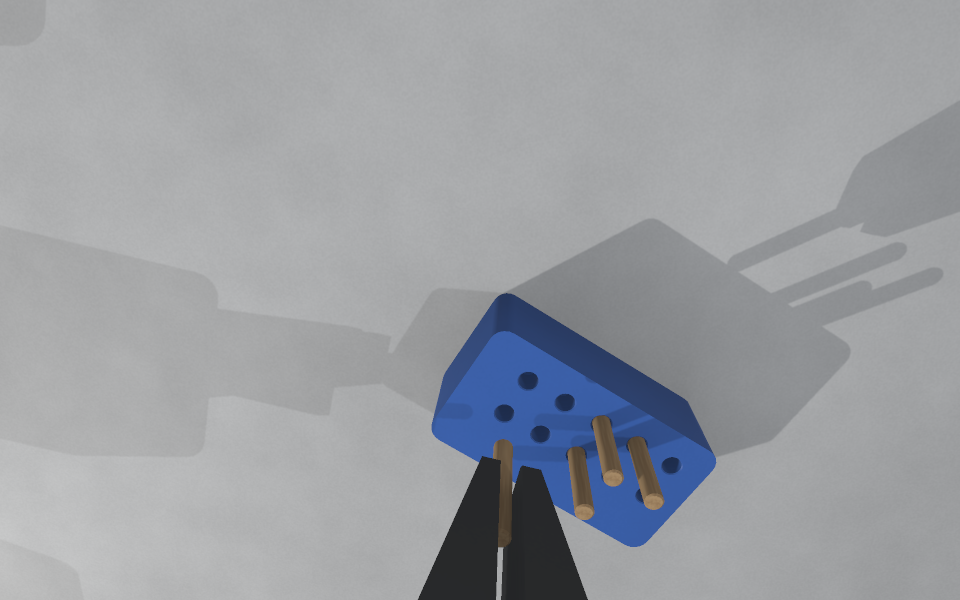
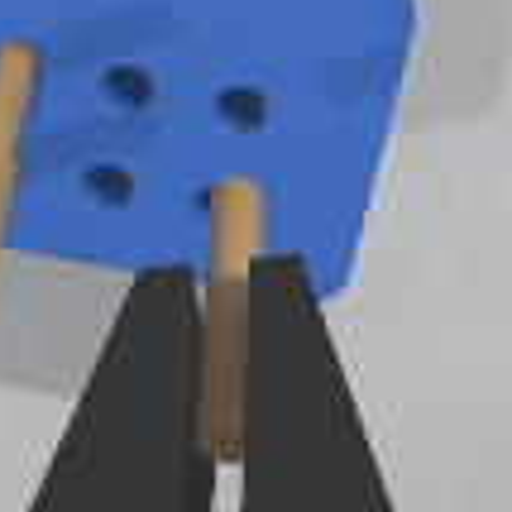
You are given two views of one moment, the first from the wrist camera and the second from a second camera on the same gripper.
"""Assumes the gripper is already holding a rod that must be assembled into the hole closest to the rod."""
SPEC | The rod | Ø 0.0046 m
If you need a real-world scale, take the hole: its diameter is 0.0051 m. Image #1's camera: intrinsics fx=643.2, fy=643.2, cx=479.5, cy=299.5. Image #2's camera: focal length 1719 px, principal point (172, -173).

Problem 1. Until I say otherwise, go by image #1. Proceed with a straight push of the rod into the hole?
Yes. It's lined up and straight, so guide it straight in.
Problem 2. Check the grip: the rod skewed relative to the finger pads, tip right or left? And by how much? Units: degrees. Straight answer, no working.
0°
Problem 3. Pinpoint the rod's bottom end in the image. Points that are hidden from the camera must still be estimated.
(503, 446)
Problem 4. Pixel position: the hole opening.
(504, 413)
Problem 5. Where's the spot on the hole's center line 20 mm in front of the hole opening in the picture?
(502, 457)
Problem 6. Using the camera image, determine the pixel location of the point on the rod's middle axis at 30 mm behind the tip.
(499, 532)
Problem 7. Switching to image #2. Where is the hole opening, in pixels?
(239, 111)
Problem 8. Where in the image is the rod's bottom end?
(236, 196)
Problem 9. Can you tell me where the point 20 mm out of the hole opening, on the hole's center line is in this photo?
(235, 227)
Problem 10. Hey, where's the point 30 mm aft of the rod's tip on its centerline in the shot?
(227, 422)
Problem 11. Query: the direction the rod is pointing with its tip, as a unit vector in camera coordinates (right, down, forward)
[0.06, -0.35, 0.94]
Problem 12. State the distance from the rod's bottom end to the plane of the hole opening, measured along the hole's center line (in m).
0.015 m
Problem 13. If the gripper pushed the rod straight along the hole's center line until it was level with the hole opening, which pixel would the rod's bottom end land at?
(239, 111)
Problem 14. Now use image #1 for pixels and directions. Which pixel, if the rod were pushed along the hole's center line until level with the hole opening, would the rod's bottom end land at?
(504, 413)
